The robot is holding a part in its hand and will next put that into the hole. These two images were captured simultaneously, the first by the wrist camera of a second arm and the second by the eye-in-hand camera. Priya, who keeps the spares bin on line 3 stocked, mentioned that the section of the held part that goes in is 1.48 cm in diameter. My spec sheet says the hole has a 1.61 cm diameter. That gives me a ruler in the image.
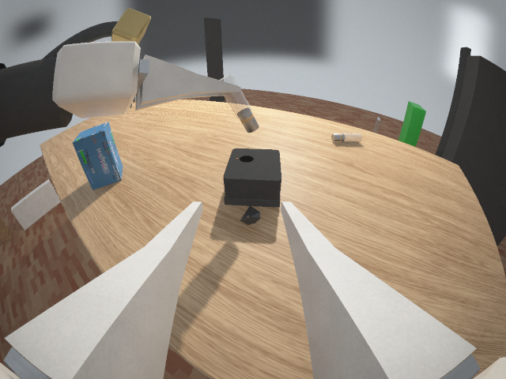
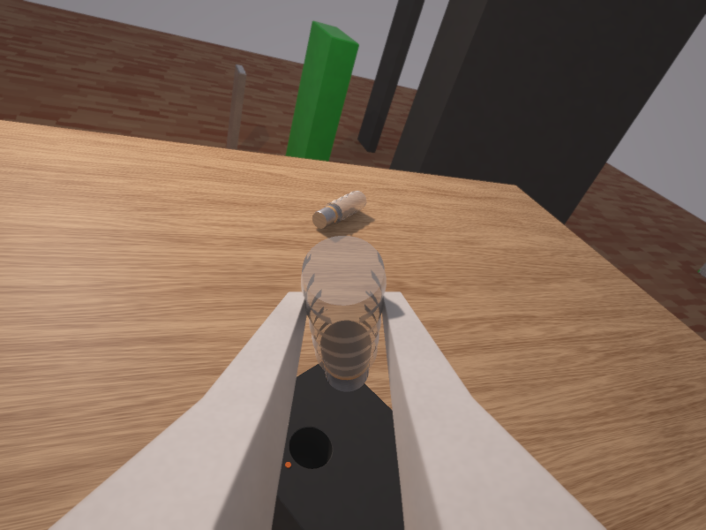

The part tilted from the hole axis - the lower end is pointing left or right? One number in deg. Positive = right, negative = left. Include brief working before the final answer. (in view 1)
Lower end at (253, 129)
50 mm back along its center line: (230, 89)
If it were straight, that would be at (252, 83)
The difference has a component of 22.4 px left
At about 1.0 px/mm, that's 22.4 / 1.0 = 22.4 mm
Its back end leans asin(22.4 / 50) = 27° that way, so its lower end points right
Answer: 27
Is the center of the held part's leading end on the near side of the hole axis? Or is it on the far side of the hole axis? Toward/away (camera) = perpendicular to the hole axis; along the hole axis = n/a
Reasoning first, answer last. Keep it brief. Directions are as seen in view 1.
View 1: lower end at (253, 129), hole at (246, 158)
View 2: lower end at (346, 370), hole at (311, 446)
Let g be the gap along the axis, d the offset away from view 1's camera, and s the offset to the right in view 1
s ≈ 8.0 mm
In view 1 it looks 32.3 mm out along the axis: 0.87 g + 0.48 d - 0.01 s = 32.3
In view 2 it looks 1.4 mm across the axis (right is positive): -0.93 d + 0.37 s = 1.4
Solving: g = 36.3 mm, d = 1.7 mm
Answer: far side
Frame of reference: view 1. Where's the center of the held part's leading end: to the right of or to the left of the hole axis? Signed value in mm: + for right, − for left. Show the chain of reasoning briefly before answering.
Lower end at (253, 129), hole at (246, 158)
Gap along the axis ≈ 36.1 mm
Pushed straight in, it lands at (253, 158)
Its miss has a component of 6.9 px right
Scale that way ≈ 0.86 px/mm
Offset = 6.9 / 0.86 = 8.0 mm
Answer: 8.0
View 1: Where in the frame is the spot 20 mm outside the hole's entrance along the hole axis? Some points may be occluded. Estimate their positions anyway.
(246, 143)
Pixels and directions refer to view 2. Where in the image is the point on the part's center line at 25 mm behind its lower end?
(345, 341)
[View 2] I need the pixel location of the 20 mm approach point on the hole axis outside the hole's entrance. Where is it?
(324, 415)
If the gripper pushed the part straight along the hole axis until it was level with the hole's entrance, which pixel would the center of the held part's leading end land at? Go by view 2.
(321, 430)
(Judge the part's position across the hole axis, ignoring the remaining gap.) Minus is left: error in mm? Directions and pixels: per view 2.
1.3 mm
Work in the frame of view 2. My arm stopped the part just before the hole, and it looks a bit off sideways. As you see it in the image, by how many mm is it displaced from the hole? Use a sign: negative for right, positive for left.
-1.3 mm
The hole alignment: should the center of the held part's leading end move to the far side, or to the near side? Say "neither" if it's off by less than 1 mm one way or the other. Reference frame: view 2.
near side
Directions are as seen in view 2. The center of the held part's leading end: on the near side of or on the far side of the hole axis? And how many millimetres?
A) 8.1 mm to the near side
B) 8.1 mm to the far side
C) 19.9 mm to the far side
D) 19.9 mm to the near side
B
